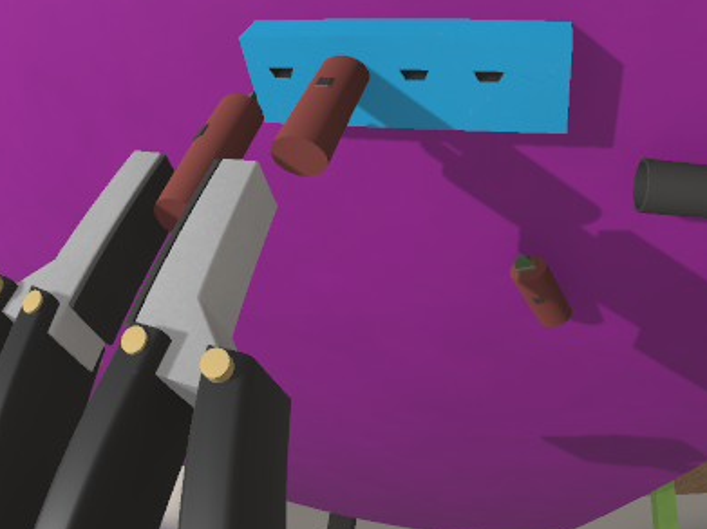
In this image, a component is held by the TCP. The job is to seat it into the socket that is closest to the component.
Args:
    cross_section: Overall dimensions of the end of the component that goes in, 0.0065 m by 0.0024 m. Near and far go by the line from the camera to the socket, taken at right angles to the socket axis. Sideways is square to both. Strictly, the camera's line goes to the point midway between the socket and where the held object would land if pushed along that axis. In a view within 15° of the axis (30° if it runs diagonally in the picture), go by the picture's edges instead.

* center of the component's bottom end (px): (251,96)
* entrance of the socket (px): (281,73)
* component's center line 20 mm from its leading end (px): (216,152)

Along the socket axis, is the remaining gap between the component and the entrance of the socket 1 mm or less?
no
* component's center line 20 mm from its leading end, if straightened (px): (213,150)
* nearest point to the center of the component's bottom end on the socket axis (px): (257,107)
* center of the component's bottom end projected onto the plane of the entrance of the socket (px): (277,62)

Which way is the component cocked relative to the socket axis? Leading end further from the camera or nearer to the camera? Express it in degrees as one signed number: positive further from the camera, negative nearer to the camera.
0

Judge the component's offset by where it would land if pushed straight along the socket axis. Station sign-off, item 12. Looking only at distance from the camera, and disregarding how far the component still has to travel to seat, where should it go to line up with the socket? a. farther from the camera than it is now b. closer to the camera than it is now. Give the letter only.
a

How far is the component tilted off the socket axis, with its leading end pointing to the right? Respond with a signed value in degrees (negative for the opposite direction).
-2

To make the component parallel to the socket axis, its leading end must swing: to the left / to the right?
right

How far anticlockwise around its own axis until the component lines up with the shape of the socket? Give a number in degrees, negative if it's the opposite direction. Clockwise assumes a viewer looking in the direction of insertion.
-29

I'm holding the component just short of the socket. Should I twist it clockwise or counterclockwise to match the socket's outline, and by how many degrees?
Clockwise, 29 degrees.
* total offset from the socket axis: 0.0034 m
